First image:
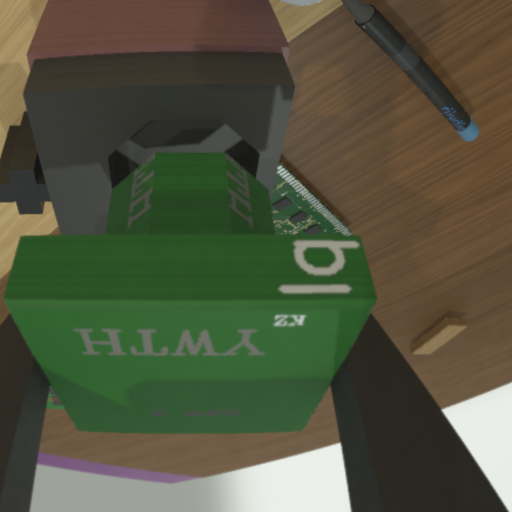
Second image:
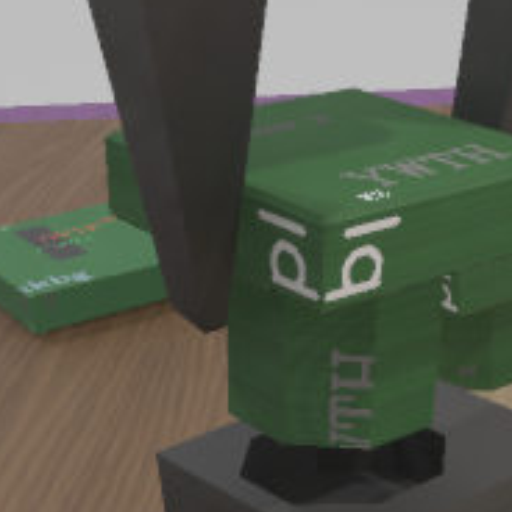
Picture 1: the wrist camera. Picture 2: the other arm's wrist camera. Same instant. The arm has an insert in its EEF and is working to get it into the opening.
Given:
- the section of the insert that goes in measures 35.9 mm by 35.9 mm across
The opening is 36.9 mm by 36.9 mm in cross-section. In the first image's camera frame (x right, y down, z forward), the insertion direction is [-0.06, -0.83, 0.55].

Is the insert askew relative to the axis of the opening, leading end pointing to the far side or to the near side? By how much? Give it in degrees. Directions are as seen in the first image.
Far side, 4 degrees

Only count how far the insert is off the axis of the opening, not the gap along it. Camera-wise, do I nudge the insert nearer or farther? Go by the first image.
nearer

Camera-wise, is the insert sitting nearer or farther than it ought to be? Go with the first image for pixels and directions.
farther
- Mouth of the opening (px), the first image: (183, 176)
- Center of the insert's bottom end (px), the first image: (190, 211)
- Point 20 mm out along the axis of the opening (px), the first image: (188, 239)
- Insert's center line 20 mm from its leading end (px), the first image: (190, 278)
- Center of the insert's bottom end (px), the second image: (333, 400)
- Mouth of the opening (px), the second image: (344, 455)
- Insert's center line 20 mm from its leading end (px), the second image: (336, 293)
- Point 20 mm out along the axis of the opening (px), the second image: (337, 353)
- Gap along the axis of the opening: 11.0 mm
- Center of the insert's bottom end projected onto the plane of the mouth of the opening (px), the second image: (336, 455)
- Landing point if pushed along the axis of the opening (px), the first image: (187, 178)
